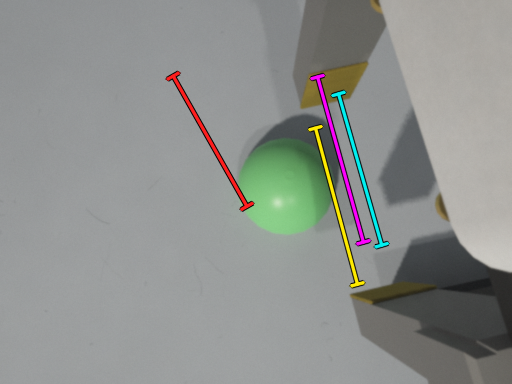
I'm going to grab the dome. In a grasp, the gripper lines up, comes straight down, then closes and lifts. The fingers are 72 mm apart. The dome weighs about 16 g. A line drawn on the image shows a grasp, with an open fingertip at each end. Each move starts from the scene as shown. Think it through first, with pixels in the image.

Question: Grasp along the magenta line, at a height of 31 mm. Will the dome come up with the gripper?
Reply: Open fingertips: (317, 77) and (363, 242)
Way in: clear.
Between the pads: nothing. They close 10 mm short of it.
Answer: No.

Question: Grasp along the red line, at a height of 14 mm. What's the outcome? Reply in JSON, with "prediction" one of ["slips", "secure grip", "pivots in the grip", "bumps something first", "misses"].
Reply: Open fingertips: (173, 76) and (246, 206)
Way in: a finger hits the dome at (266, 193).
Answer: {"prediction": "bumps something first"}
